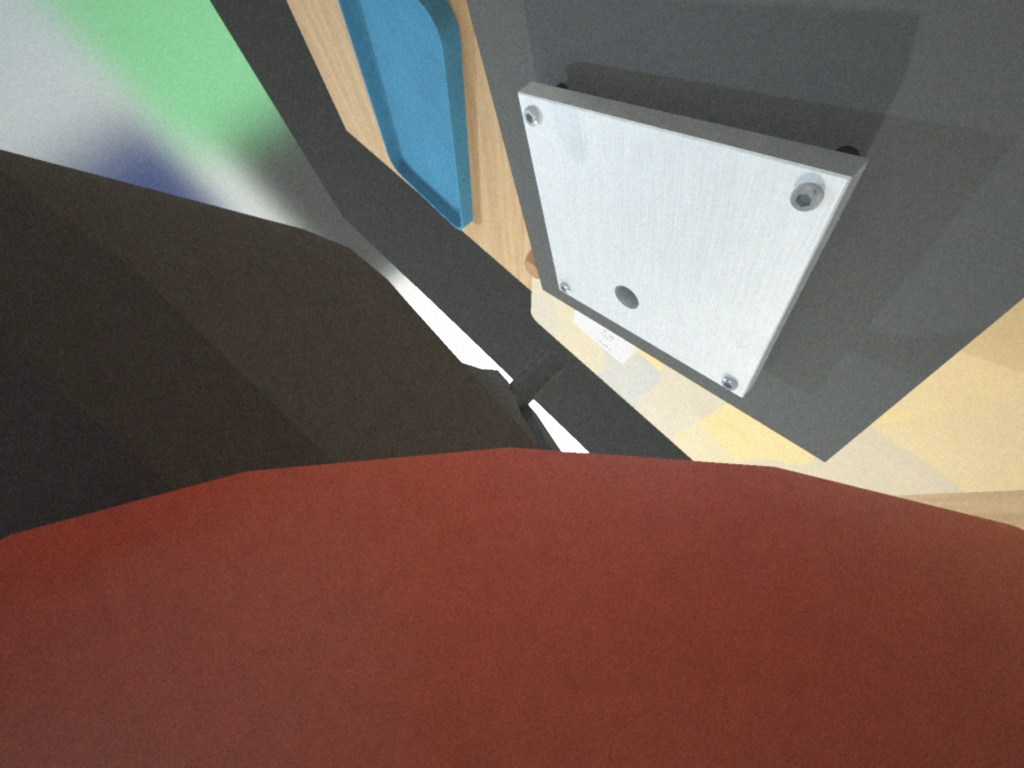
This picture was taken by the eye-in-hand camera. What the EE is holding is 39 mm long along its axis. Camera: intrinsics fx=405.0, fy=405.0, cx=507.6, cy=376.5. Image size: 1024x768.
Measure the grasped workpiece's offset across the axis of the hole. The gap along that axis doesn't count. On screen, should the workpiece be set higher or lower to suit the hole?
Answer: lower

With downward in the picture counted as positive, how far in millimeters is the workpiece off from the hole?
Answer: -2 mm

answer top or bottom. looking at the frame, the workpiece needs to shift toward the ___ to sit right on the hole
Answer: bottom
